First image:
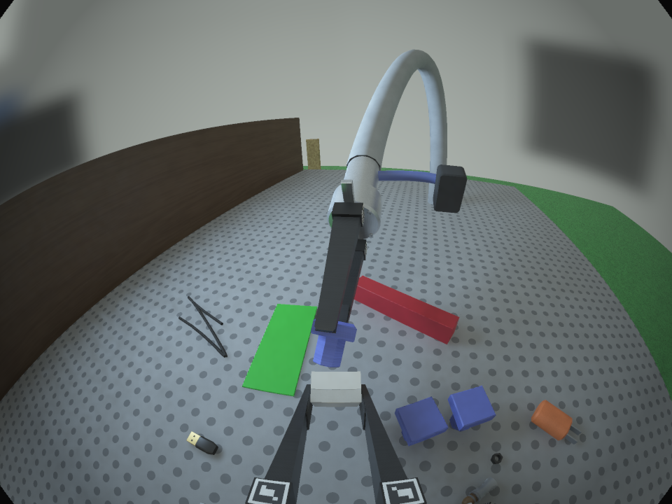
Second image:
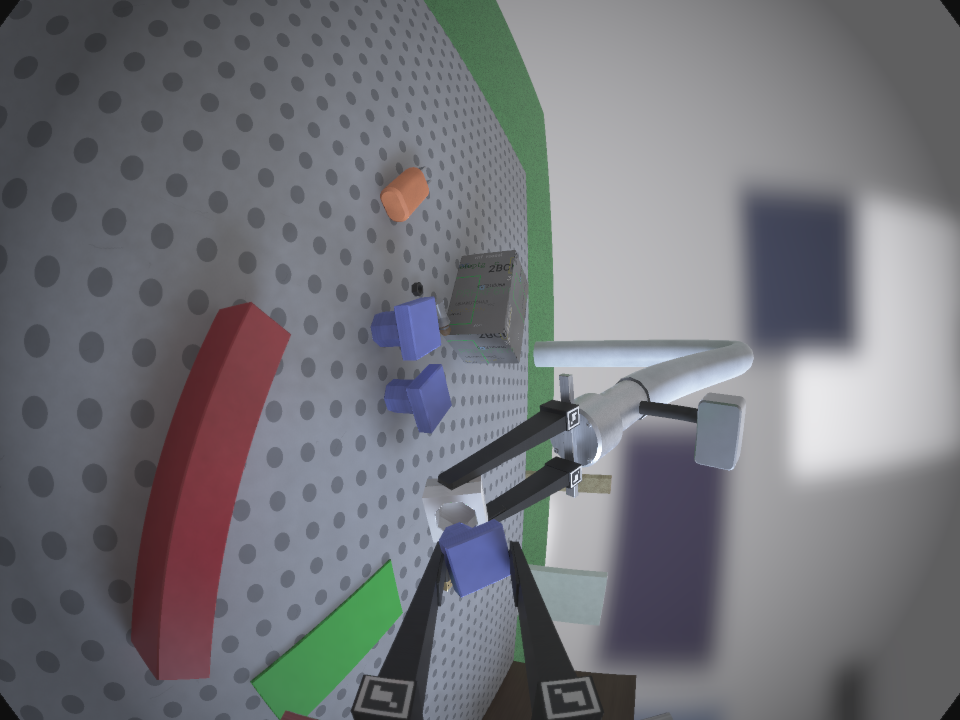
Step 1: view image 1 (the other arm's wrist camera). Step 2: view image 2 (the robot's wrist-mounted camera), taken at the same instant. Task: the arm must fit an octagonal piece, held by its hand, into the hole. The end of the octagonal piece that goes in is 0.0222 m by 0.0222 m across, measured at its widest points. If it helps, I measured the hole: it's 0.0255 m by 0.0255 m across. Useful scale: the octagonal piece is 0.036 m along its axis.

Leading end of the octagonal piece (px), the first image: (326, 363)
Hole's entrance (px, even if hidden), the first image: (336, 376)
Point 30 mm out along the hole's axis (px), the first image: (336, 342)
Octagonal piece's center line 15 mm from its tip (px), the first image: (330, 346)
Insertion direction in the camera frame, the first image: [0.00, 0.77, -0.64]
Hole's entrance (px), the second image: (456, 519)
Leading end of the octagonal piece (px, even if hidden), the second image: (456, 539)
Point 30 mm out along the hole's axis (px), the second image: (452, 550)
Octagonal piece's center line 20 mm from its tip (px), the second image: (470, 551)
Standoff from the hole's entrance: 11.4 mm
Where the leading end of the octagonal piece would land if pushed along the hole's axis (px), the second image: (457, 528)
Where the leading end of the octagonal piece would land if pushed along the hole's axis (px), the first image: (326, 376)
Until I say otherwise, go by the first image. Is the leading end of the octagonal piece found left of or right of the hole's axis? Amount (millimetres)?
7.7 mm left
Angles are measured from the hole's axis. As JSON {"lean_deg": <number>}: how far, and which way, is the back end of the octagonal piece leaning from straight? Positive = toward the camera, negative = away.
{"lean_deg": 28.5}
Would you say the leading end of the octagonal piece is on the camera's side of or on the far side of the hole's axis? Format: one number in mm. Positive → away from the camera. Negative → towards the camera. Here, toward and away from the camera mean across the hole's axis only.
0.4
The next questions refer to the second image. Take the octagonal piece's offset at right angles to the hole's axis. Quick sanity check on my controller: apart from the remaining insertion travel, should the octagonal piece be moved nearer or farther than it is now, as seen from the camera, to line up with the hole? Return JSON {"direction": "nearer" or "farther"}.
{"direction": "nearer"}
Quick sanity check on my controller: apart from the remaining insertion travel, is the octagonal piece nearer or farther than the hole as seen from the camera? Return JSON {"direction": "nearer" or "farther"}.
{"direction": "farther"}
